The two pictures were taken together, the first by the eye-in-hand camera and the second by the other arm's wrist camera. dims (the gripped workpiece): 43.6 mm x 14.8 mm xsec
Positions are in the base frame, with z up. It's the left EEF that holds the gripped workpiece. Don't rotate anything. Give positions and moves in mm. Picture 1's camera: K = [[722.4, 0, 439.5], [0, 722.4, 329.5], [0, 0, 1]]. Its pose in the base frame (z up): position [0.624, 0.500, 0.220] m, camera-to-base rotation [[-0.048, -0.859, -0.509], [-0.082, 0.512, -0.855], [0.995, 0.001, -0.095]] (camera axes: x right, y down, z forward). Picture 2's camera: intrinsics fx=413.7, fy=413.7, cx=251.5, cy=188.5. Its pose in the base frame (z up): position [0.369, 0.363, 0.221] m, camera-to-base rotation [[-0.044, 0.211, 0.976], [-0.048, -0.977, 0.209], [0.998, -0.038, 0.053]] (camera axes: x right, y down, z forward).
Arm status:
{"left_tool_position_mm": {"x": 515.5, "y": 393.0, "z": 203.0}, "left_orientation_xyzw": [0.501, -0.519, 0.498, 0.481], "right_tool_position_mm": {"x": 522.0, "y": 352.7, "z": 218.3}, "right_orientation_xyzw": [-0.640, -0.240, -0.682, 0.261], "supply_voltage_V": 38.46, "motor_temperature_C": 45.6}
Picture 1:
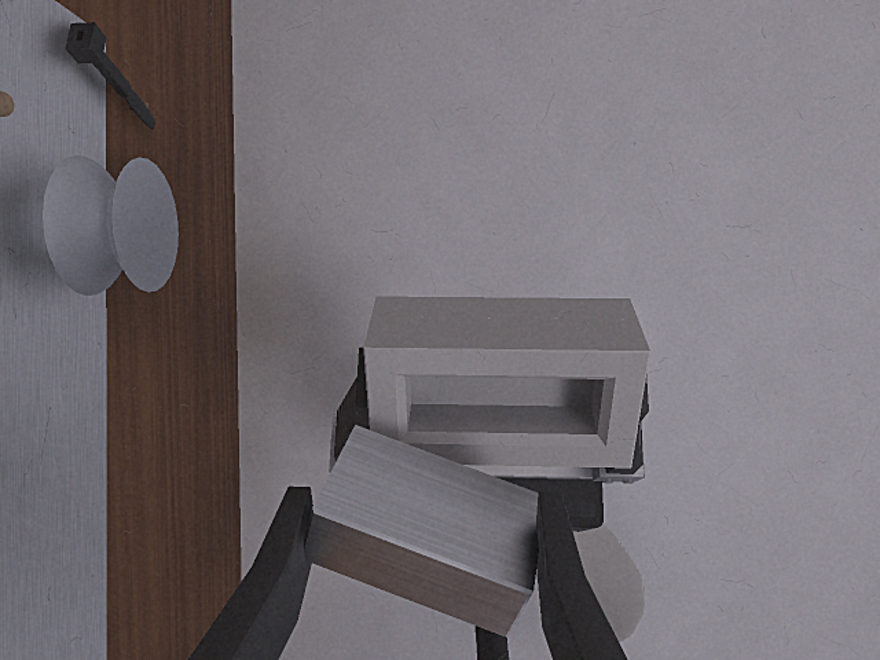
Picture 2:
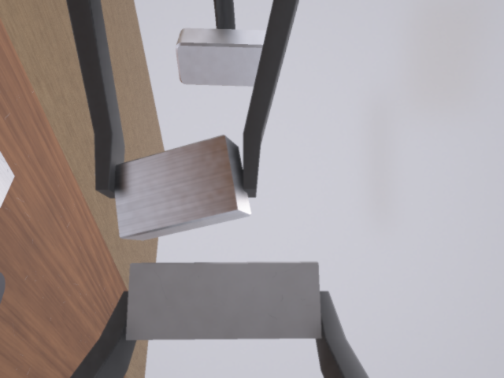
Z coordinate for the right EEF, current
218.3

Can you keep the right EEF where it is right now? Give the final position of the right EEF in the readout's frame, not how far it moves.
{"x": 522.0, "y": 352.7, "z": 218.3}

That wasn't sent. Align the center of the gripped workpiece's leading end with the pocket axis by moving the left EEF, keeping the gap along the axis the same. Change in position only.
{"x": 9.9, "y": -0.6, "z": 14.0}
